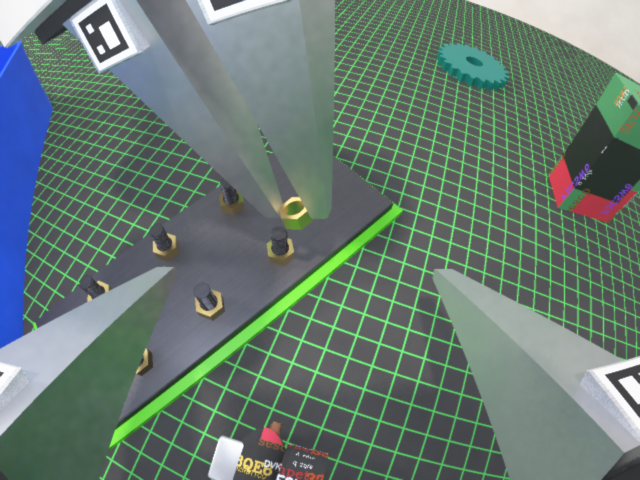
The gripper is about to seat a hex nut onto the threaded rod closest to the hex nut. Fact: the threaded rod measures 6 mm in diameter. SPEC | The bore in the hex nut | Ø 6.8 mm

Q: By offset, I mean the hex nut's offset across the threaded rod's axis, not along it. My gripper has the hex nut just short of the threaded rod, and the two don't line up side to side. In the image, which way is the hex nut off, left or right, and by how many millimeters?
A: Right, 7.0 mm
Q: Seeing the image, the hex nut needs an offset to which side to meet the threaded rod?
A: The left
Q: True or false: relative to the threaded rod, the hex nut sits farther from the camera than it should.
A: False
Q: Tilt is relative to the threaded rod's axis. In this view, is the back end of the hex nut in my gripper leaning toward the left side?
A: Yes
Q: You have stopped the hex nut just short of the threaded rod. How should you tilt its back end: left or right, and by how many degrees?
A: Right, 17.2°
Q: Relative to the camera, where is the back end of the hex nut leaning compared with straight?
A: Away from the camera
